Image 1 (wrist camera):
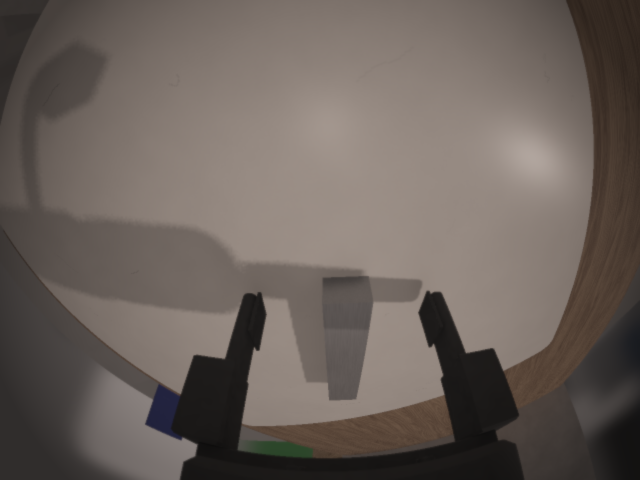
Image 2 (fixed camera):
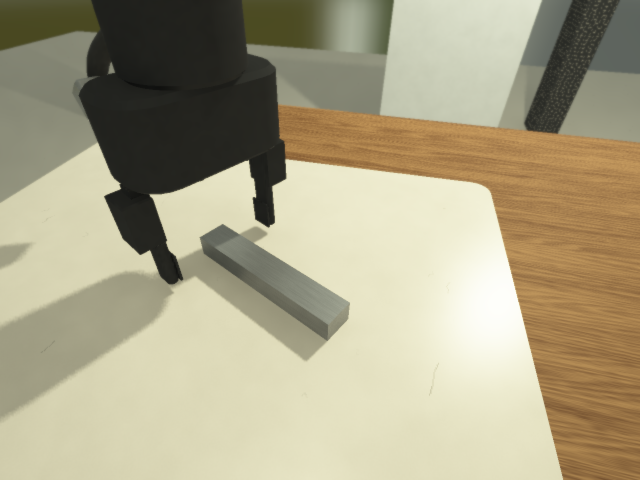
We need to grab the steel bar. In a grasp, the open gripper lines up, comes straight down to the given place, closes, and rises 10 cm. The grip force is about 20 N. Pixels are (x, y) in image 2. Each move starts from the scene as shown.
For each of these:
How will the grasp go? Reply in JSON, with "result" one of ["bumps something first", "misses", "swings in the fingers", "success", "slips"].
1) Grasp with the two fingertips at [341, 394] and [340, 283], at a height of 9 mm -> {"result": "slips"}
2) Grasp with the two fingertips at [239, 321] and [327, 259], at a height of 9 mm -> {"result": "success"}
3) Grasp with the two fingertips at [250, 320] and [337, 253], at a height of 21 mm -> {"result": "misses"}
